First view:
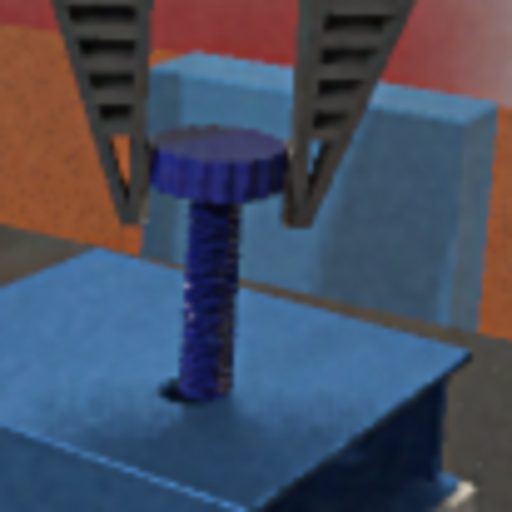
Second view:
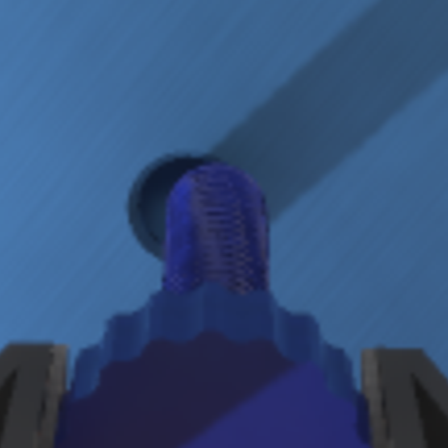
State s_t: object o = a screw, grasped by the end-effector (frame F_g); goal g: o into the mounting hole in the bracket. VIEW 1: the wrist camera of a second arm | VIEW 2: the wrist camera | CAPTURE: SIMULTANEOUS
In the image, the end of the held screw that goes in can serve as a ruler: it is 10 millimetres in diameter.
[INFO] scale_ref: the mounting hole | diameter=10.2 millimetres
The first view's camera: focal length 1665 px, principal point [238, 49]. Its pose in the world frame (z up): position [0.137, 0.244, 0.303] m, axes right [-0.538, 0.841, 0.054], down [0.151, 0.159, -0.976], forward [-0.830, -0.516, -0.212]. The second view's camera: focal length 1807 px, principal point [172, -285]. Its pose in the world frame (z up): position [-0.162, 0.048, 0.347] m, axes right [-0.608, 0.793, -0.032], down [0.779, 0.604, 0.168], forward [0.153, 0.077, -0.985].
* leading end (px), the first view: [205, 389]
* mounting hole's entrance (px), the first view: [189, 390]
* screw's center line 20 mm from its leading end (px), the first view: [211, 284]
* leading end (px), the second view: [217, 208]
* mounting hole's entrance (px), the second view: [188, 209]
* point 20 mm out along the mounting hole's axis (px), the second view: [183, 308]
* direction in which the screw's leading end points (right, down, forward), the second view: [0.03, -0.17, 0.99]
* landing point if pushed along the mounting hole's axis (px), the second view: [217, 207]
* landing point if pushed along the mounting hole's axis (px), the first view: [205, 390]
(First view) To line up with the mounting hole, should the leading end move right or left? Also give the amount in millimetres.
2.8 mm left
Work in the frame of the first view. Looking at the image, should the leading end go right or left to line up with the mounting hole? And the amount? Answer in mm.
2.8 mm left
